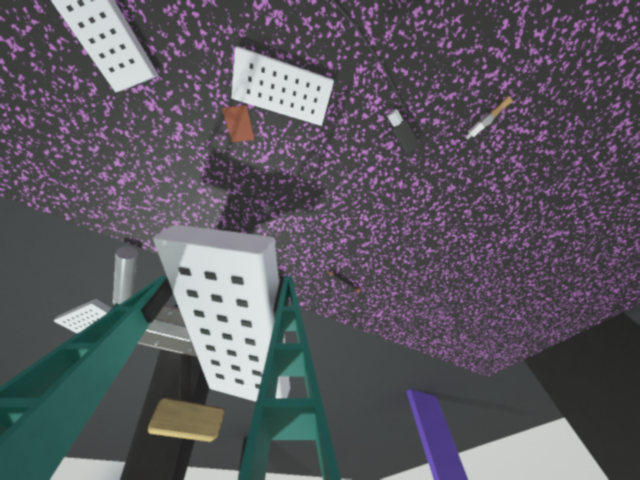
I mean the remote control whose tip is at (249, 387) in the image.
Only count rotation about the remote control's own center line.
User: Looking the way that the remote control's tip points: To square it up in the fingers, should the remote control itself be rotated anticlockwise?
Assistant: Yes

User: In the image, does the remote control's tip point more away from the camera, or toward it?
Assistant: Away

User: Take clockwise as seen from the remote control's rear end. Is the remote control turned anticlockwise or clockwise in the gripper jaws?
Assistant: Clockwise
